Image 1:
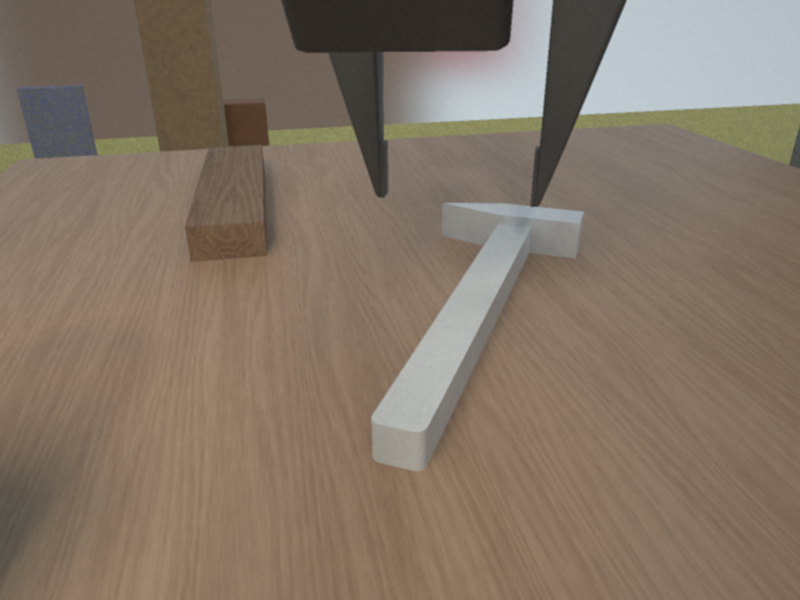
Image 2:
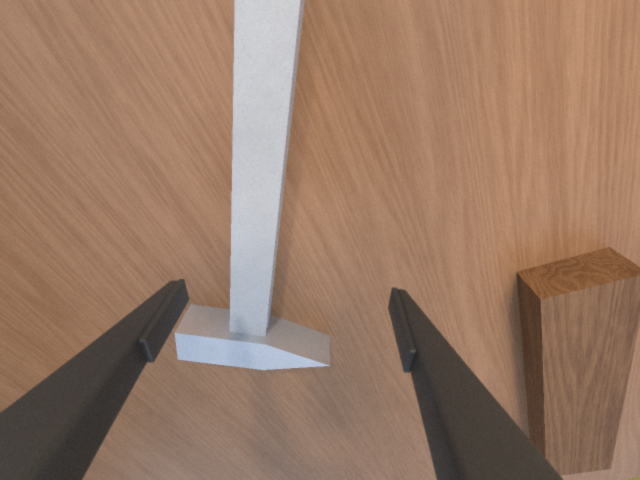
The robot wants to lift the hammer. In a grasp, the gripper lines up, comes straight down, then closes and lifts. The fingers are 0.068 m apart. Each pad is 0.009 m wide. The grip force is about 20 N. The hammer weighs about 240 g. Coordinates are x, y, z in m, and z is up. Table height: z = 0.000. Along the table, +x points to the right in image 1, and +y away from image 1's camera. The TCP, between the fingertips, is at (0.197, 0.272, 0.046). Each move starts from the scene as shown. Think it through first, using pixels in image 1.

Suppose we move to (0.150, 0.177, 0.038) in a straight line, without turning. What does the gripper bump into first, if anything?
Path of the gripper's tip: (456, 199) to (340, 310)
Height above the table: 0.046 m to 0.038 m
Nothing is in the way.
Answer: Nothing

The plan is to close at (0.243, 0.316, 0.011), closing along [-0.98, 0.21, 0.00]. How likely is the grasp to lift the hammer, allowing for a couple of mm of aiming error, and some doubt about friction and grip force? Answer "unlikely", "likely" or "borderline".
Open fingertips: (470, 231) and (595, 239)
Their height above the table: 0.011 m
Way in: clear.
The fingers overlap it by 0.009 m from their tips.
Width at the pads: 0.044 m
Once gripped, the pads press on it about 5° from head-on.
Weight: about 240 g
Center of mass: (516, 237), 0.012 m horizontally from the middle of where it's gripped
The pads can hold that.
Answer: likely

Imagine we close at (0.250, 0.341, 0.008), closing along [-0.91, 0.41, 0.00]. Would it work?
Open fingertips: (480, 218) and (594, 234)
Their height above the table: 0.008 m
Way in: clear.
The fingers overlap it by 0.013 m from their tips.
They meet a corner or a slope.
That's too steep for friction to hold.
Answer: No

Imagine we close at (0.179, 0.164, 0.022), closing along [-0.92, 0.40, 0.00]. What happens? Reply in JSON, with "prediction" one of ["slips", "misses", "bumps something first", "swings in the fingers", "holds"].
Open fingertips: (336, 349) and (524, 391)
Their height above the table: 0.022 m
Way in: clear.
Between the pads: nothing. They close 0.006 m short of it.
Answer: {"prediction": "misses"}

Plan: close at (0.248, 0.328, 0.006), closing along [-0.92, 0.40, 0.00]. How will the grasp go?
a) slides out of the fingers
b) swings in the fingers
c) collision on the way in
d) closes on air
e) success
Open fingertips: (478, 228) and (596, 245)
Their height above the table: 0.006 m
Way in: a finger hits the hammer at (479, 203).
Answer: c

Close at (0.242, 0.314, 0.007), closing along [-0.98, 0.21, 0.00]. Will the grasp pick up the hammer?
Open fingertips: (468, 238) and (593, 247)
Their height above the table: 0.007 m
Way in: clear.
The fingers overlap it by 0.013 m from their tips.
Width at the pads: 0.045 m
Once gripped, the pads press on it about 5° from head-on.
Weight: about 240 g
Center of mass: (516, 237), 0.013 m horizontally from the middle of where it's gripped
The pads can hold that.
Answer: Yes
